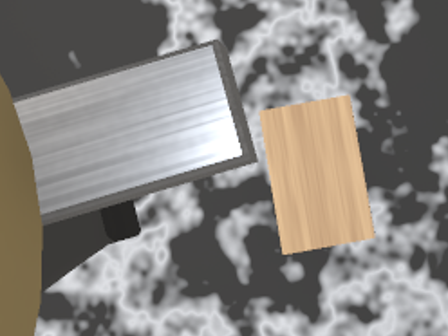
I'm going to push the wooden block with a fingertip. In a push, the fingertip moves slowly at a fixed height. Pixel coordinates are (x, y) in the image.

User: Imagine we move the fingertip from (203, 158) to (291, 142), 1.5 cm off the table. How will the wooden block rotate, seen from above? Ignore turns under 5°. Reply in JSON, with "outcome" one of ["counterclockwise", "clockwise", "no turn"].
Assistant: {"outcome": "clockwise"}
